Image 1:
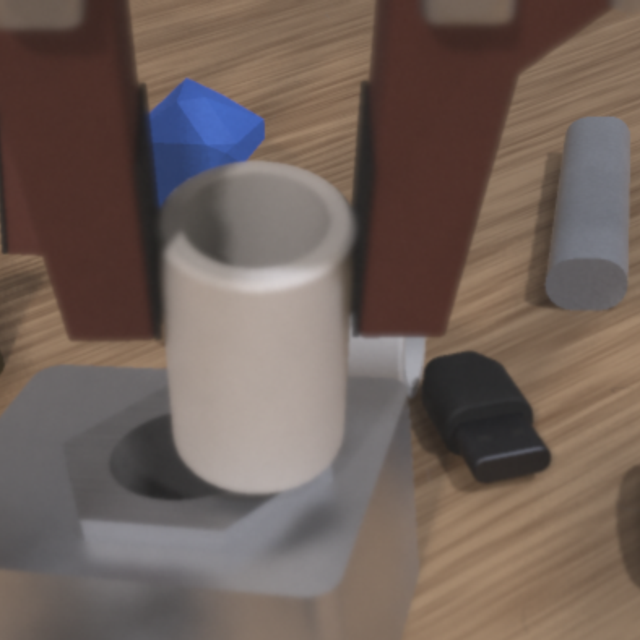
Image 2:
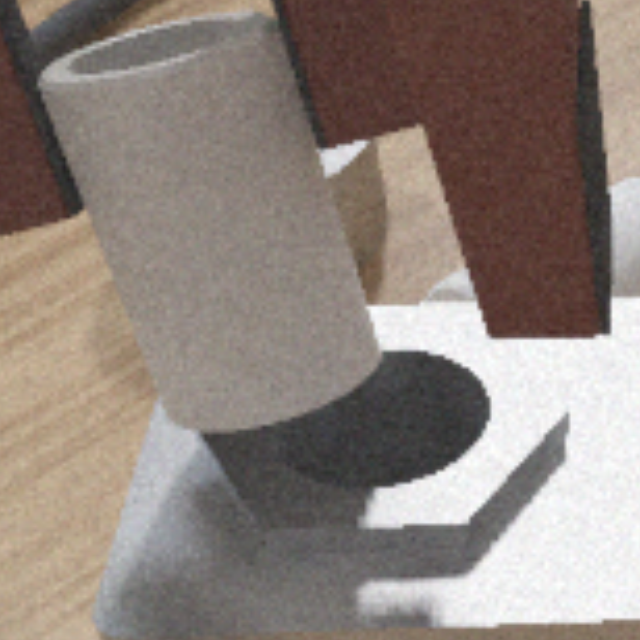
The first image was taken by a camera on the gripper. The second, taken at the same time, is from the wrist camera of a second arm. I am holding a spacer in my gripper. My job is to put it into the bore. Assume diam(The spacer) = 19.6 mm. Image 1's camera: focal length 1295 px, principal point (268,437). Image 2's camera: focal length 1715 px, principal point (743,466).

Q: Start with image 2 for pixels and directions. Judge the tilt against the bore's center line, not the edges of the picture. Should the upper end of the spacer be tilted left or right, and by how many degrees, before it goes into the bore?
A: Right, 6.6 degrees

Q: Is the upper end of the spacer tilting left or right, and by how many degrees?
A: Left, 6.6 degrees

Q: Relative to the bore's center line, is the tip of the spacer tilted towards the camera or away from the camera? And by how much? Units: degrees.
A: towards, 16.2 degrees

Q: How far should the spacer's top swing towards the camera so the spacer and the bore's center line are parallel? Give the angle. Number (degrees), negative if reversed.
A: 16.2
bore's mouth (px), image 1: (192,451)
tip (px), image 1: (258,427)
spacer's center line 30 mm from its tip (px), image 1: (255,224)
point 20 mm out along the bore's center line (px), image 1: (166,302)
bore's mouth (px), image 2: (380,415)
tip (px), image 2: (274,379)
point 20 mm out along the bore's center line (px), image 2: (348,233)
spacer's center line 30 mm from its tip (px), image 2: (160,53)
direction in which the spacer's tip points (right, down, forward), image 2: [0.18, 0.87, 0.47]
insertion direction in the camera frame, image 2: [-0.01, 0.74, 0.67]
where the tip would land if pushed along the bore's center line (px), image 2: (282,415)
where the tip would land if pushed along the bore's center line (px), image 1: (262,457)
